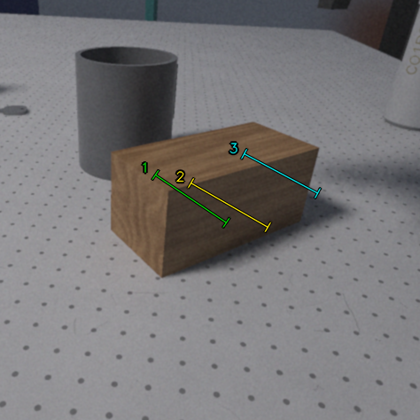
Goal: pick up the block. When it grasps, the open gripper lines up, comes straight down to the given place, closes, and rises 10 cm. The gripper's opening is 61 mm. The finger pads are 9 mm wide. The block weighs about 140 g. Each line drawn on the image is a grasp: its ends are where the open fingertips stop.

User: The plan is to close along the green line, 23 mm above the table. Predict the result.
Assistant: It's held firmly, and lifts cleanly.
